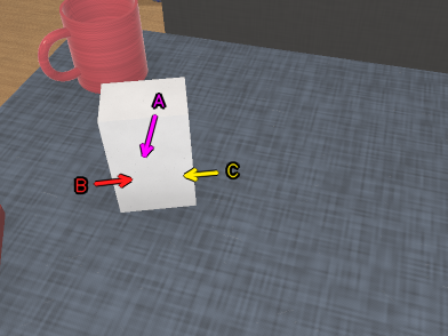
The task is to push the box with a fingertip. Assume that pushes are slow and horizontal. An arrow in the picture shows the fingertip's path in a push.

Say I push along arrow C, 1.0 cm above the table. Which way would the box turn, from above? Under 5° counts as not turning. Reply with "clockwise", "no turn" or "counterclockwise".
no turn
